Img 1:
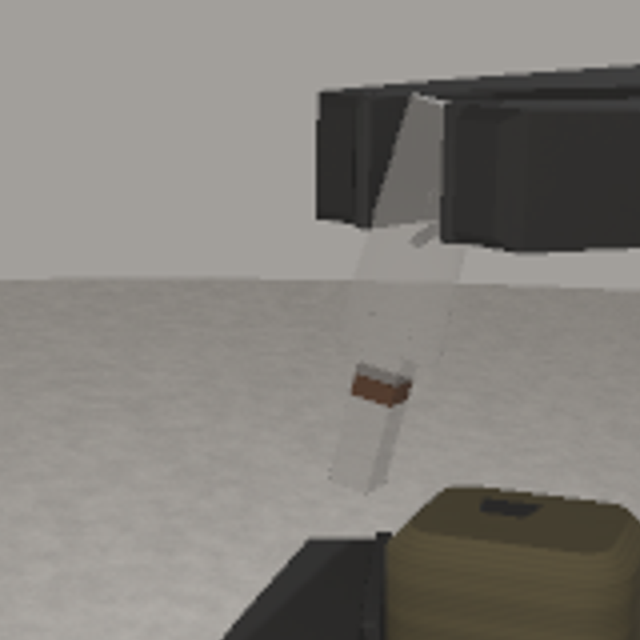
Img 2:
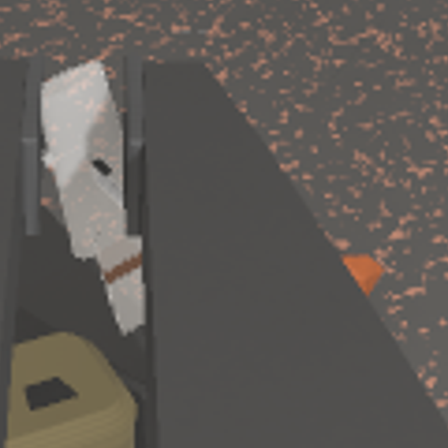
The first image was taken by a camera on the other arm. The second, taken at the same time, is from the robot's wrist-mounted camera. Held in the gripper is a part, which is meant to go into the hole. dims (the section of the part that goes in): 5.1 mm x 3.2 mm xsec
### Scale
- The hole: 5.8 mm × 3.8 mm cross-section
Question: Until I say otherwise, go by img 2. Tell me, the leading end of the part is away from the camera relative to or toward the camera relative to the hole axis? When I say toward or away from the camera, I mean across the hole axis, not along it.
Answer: away

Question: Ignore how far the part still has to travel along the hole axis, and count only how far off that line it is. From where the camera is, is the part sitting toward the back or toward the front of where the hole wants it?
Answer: back

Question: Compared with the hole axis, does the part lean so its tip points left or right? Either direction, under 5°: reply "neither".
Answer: right

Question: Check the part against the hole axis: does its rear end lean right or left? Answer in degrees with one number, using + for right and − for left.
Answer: -13

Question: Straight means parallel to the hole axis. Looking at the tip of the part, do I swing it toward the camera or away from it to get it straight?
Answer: Toward

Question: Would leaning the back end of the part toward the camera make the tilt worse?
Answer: Yes

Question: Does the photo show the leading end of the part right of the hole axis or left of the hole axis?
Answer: right

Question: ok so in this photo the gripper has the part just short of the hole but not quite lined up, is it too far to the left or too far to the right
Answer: too far to the right
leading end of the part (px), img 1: [352, 481]
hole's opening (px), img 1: [507, 508]
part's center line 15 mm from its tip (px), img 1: [394, 322]
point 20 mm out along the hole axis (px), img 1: [517, 285]
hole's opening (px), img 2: [47, 392]
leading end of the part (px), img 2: [135, 316]
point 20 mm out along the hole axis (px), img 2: [46, 246]
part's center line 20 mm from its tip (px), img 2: [97, 185]
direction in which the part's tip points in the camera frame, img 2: [0.18, 0.74, 0.65]
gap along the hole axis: 2.5 mm
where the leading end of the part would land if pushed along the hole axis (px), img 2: [134, 332]
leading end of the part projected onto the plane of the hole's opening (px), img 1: [352, 508]
